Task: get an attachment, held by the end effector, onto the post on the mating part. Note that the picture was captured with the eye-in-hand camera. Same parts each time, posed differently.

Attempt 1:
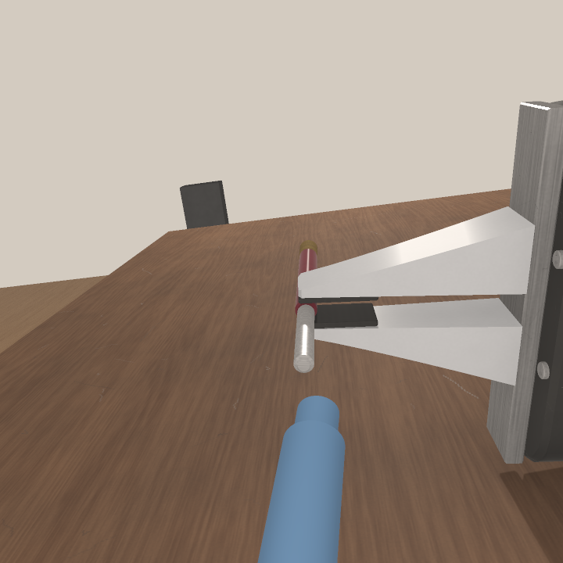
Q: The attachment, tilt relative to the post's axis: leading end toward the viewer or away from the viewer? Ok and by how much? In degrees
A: 6.4° toward
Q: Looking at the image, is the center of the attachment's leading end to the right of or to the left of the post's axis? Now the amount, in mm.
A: 3.6 mm right
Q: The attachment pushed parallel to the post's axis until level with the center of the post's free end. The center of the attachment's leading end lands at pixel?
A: (318, 373)
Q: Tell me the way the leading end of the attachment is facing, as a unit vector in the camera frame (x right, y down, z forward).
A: [0.15, -0.48, 0.87]

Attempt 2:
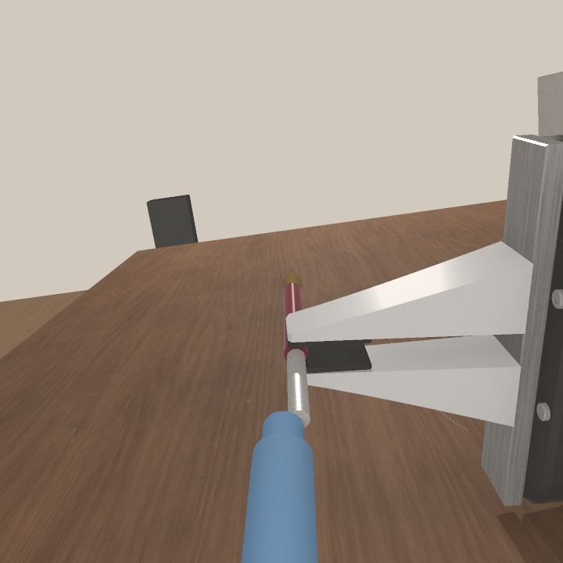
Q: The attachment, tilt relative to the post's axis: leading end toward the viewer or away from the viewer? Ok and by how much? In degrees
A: 2.1° toward
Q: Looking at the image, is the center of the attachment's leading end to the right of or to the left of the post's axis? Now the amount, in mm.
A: 3.6 mm left
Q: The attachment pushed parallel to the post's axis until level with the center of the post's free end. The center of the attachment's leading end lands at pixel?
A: (283, 422)
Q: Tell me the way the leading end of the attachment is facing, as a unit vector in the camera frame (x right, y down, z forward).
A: [0.02, -0.39, 0.92]

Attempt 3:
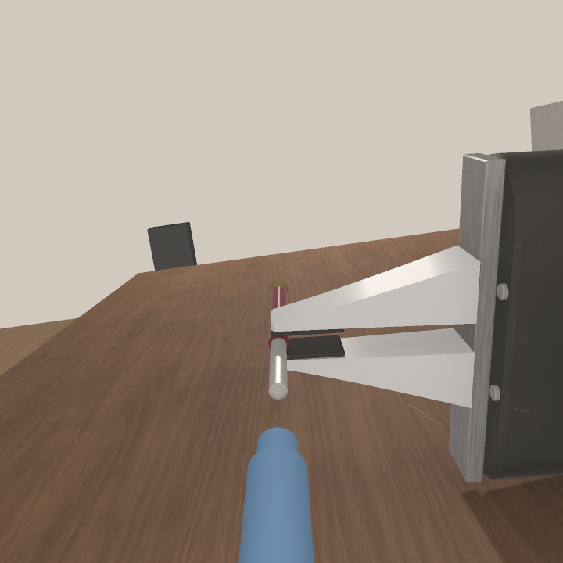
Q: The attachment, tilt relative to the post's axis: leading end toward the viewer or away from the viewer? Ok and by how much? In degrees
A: 0.0°
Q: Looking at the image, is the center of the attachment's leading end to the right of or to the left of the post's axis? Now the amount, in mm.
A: 0.0 mm
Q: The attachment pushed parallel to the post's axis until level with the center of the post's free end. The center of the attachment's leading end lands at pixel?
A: (278, 393)
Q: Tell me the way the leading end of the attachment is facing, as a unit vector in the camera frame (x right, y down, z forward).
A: [0.00, -0.31, 0.95]

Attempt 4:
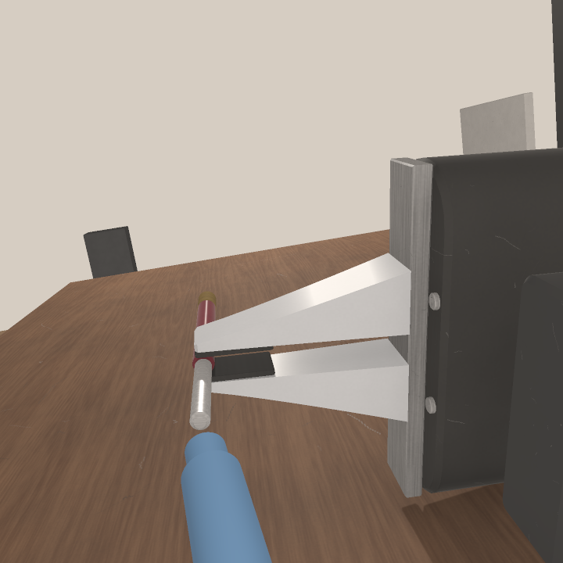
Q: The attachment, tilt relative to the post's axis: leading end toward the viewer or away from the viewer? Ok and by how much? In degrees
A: 0.9° away
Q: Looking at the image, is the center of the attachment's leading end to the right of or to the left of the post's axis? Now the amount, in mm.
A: 1.6 mm right
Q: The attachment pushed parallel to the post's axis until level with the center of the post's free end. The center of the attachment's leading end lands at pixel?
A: (206, 421)
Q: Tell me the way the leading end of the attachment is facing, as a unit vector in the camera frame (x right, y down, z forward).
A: [-0.26, -0.30, 0.92]

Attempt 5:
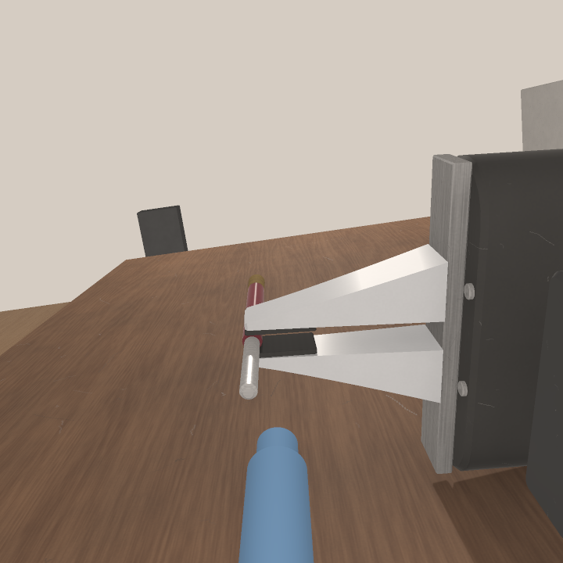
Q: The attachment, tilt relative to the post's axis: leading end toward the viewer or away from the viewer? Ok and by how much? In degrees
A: 1.8° away
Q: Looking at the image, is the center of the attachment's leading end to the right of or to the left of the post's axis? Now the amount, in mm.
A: 7.6 mm right
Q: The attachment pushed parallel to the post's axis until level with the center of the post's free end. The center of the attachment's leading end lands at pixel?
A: (276, 384)
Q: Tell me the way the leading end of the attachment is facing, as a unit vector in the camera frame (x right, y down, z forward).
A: [0.00, -0.31, 0.95]

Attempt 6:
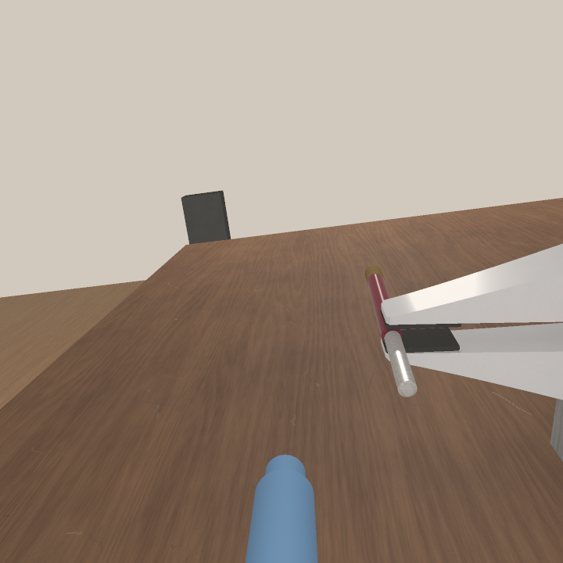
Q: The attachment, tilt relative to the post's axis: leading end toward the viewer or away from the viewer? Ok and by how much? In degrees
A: 11.2° away
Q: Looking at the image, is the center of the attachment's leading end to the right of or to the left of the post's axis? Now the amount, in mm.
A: 32.2 mm left
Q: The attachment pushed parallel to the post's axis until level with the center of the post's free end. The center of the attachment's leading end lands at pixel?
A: (289, 411)
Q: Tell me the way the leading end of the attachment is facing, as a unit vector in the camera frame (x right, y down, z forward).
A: [0.03, -0.17, 0.98]

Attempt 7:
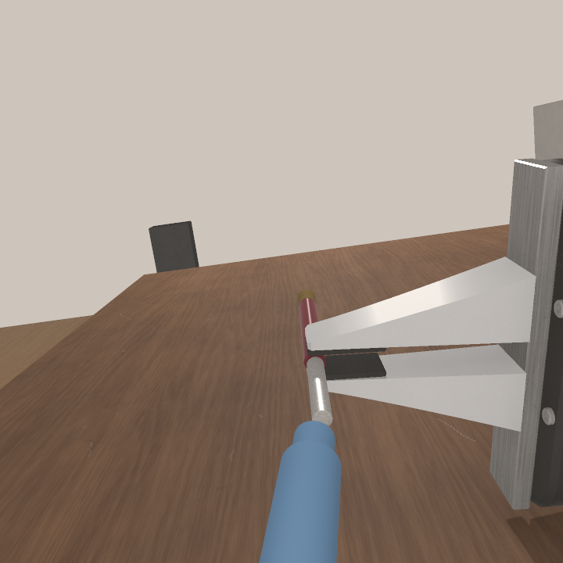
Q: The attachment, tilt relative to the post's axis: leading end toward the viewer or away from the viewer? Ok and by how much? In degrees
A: 1.2° toward
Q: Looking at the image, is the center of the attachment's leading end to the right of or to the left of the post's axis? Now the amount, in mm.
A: 2.3 mm left
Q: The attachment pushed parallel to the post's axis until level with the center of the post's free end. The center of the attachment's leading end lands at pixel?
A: (312, 412)
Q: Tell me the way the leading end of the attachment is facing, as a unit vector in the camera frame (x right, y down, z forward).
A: [0.14, -0.35, 0.93]

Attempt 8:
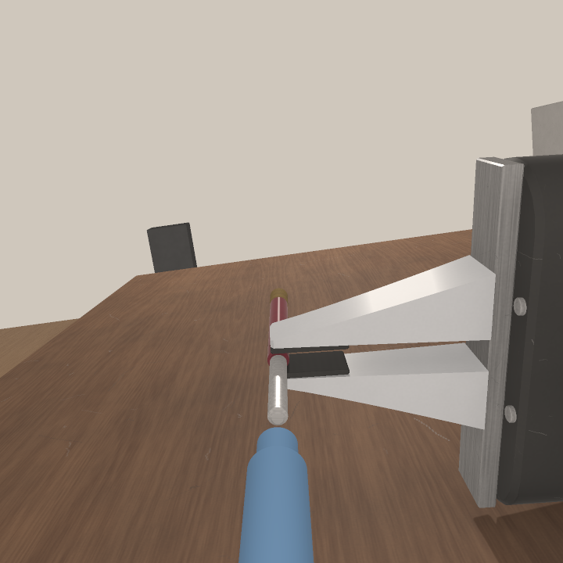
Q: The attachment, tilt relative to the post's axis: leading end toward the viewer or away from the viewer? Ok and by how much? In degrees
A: 0.0°
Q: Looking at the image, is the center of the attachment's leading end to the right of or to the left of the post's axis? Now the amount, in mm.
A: 0.0 mm
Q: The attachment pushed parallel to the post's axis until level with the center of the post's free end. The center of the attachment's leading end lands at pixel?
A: (277, 418)
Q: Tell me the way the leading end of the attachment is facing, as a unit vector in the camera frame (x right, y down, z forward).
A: [0.00, -0.31, 0.95]
